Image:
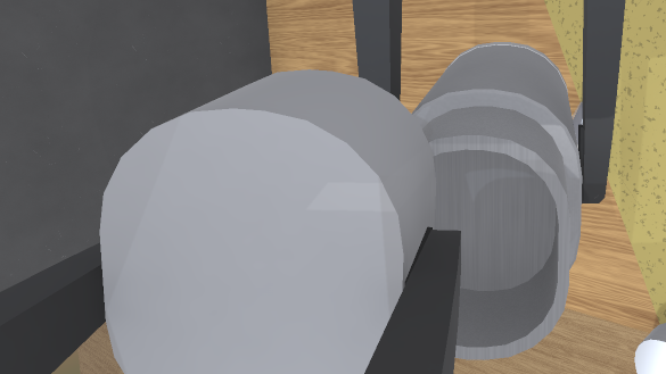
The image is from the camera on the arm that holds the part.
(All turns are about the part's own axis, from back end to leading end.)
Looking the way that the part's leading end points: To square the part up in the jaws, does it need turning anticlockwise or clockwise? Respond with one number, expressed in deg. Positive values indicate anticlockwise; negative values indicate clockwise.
3
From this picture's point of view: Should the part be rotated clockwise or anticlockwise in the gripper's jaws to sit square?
Anticlockwise
